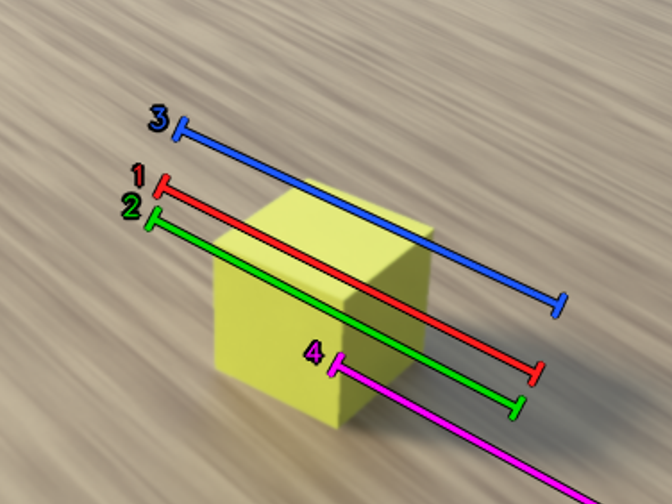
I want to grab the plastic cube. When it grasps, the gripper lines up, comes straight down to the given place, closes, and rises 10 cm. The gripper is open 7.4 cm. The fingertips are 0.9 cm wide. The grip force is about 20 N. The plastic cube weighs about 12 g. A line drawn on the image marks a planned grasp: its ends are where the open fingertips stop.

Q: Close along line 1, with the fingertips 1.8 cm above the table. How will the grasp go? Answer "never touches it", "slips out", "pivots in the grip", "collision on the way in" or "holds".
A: holds
